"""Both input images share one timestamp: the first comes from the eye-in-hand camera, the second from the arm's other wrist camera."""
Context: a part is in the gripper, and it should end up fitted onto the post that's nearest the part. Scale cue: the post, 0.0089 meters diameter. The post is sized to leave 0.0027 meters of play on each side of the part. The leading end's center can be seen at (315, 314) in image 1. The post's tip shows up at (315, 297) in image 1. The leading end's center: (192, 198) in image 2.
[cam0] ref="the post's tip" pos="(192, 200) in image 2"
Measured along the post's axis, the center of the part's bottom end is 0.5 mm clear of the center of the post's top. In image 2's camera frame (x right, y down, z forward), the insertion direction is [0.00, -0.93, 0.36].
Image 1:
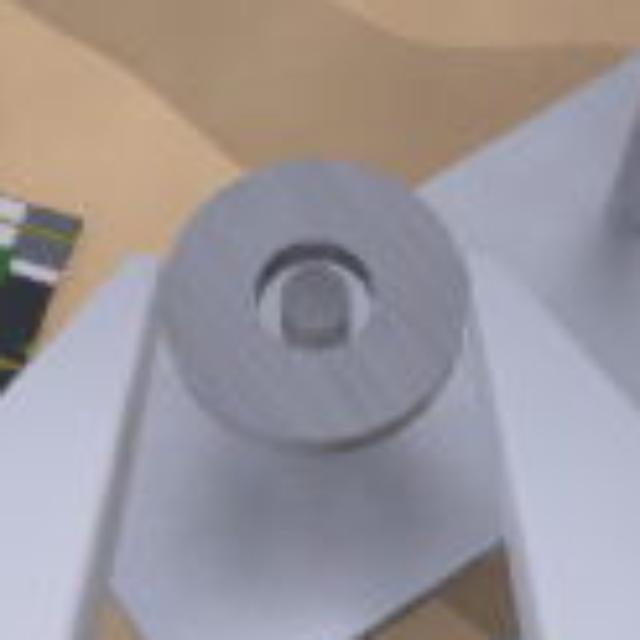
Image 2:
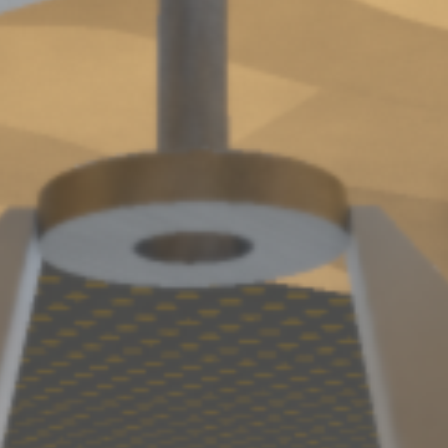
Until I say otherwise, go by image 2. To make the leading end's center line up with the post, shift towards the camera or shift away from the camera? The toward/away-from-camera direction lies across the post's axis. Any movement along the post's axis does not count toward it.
Away
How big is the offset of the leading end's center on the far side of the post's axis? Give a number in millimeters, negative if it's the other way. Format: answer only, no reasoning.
-2
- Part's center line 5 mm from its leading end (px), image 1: (314, 298)
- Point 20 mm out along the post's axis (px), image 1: (313, 230)
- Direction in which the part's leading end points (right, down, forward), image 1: [0.02, 0.47, 0.88]
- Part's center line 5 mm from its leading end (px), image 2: (193, 238)
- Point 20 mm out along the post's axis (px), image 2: (192, 364)
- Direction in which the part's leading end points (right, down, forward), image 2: [-0.02, -0.94, 0.35]
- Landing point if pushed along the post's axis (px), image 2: (192, 193)
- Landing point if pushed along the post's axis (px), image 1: (315, 316)
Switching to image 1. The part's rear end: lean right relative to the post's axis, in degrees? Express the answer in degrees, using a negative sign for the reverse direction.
-1
